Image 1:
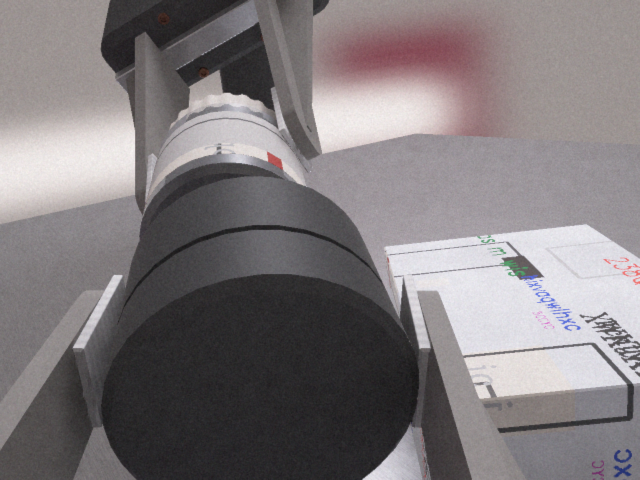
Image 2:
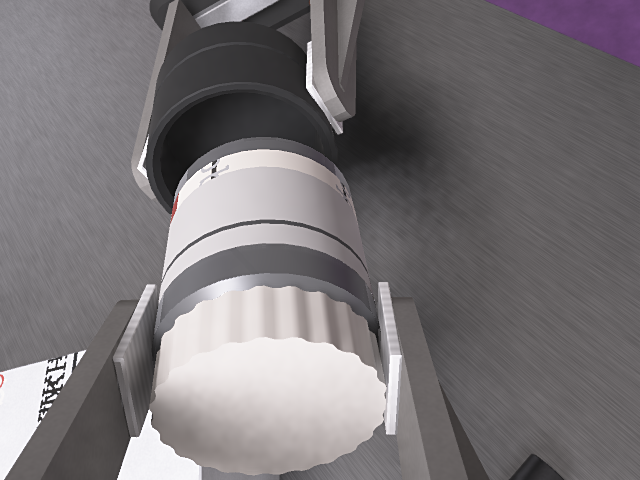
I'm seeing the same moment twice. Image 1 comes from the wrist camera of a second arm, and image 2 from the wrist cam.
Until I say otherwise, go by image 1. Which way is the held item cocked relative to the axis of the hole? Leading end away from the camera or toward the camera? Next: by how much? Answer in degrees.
2.1° away

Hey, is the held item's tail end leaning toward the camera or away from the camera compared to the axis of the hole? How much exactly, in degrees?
2.1° toward

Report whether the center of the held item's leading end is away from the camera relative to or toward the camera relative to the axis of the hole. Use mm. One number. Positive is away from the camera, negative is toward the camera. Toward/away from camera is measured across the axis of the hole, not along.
0.7

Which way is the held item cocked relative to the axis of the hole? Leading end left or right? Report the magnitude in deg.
1.4° left

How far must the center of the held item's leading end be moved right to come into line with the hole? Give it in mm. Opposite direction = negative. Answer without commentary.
4.9
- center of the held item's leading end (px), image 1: (230, 247)
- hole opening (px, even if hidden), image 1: (253, 286)
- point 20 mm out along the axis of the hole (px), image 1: (248, 245)
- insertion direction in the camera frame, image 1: [0.15, 0.47, -0.87]
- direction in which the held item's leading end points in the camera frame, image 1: [0.13, 0.51, -0.85]
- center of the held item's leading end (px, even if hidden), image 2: (264, 209)
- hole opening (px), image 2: (244, 170)
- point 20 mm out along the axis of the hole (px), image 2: (247, 213)
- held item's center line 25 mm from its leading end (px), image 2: (266, 274)
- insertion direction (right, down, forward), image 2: [-0.13, -0.66, 0.74]
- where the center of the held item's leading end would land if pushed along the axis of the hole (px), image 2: (259, 164)
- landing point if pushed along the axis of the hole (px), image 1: (232, 291)
